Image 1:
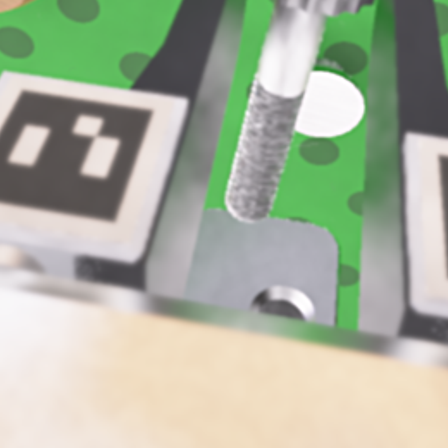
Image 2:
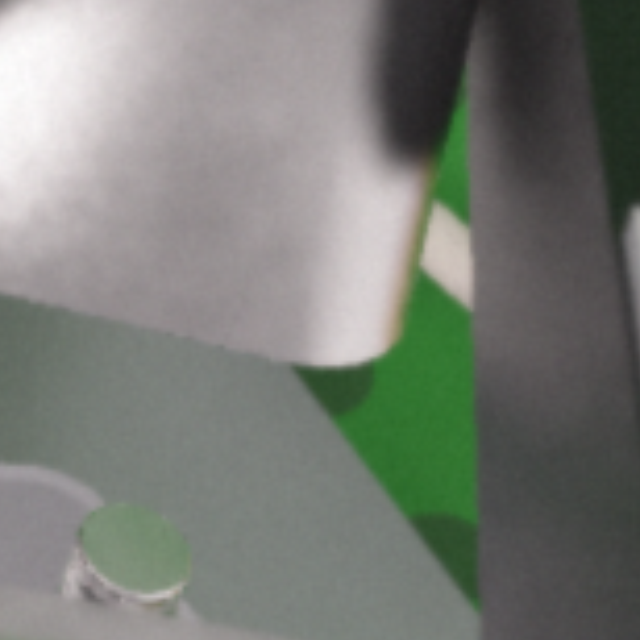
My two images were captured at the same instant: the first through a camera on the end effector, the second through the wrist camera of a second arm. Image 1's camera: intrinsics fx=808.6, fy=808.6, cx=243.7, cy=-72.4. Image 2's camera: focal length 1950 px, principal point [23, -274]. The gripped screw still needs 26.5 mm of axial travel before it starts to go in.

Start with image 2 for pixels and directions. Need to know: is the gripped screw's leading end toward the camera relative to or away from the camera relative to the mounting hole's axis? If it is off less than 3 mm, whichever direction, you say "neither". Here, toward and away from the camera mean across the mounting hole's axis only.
neither
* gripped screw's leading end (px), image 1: [248, 203]
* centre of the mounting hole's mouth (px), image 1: [282, 316]
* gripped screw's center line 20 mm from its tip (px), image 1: [272, 116]
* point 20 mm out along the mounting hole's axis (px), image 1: [292, 241]
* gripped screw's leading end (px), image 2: [135, 547]
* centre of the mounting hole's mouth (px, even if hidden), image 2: [57, 194]
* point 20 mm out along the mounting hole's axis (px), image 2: [24, 447]
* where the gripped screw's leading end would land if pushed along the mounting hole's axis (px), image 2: [190, 217]
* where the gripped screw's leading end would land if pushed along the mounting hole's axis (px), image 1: [238, 304]
